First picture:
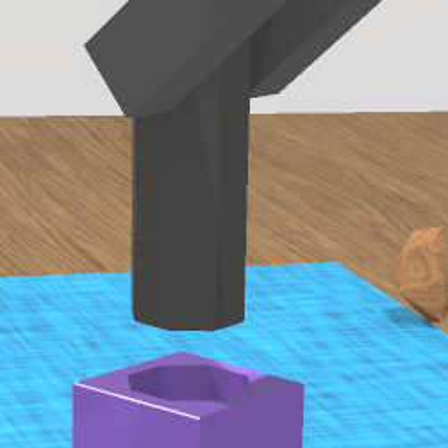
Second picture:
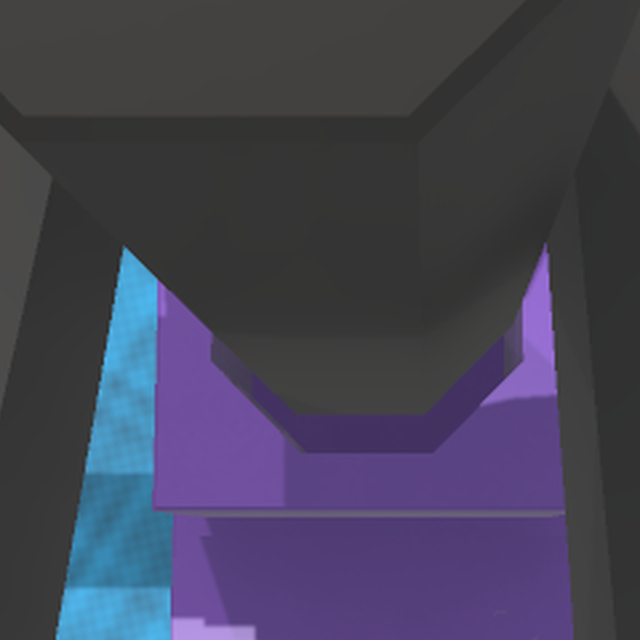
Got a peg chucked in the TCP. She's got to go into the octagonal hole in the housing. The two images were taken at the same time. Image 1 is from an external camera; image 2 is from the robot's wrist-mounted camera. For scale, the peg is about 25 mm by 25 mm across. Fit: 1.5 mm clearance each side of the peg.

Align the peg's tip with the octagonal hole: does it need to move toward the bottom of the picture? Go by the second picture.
yes
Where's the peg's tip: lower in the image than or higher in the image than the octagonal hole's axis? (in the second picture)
higher
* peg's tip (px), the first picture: (187, 316)
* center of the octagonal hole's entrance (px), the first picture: (190, 382)
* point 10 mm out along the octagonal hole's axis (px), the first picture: (190, 341)
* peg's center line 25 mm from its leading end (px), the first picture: (189, 210)
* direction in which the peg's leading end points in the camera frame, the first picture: [-0.07, 0.93, 0.35]
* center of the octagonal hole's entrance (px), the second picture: (367, 296)
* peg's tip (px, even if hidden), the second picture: (361, 263)
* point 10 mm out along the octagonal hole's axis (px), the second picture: (364, 283)
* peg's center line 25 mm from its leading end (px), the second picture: (351, 218)
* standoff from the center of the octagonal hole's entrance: 15.8 mm
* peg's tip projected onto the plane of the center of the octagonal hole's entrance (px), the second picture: (366, 285)
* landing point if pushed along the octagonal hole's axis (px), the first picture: (186, 381)
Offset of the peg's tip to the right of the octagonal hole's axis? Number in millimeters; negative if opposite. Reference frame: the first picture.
-0.9
